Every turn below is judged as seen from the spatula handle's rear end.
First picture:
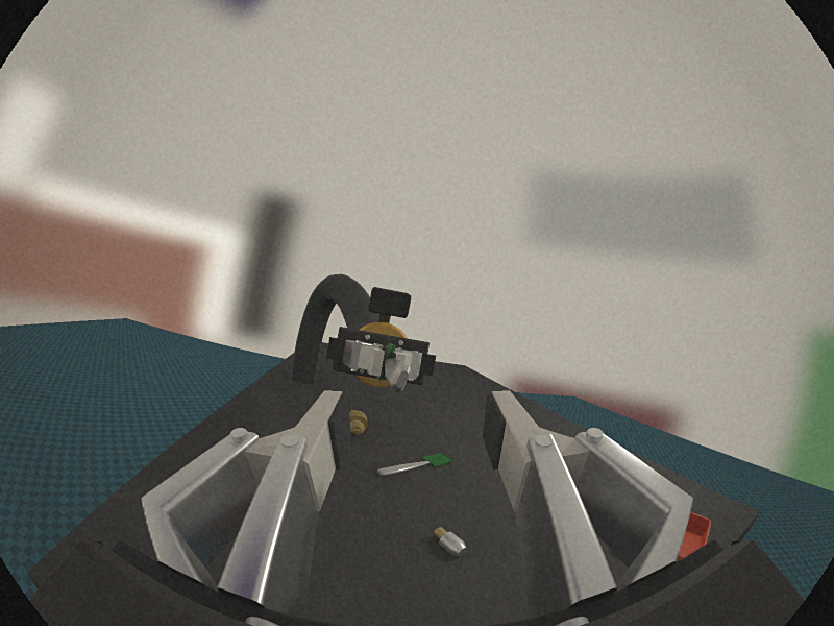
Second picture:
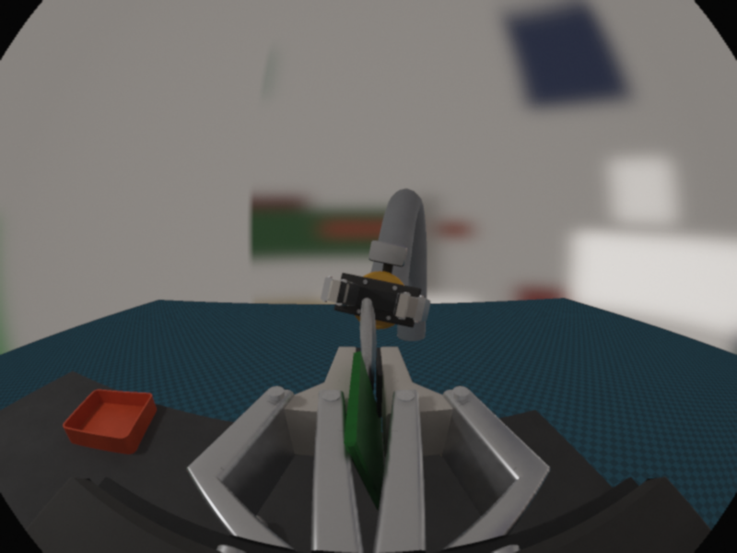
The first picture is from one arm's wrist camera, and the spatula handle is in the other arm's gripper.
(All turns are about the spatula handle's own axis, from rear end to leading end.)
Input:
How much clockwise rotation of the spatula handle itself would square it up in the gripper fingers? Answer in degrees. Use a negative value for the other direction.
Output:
14
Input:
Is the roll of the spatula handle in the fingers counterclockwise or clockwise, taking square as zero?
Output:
counterclockwise
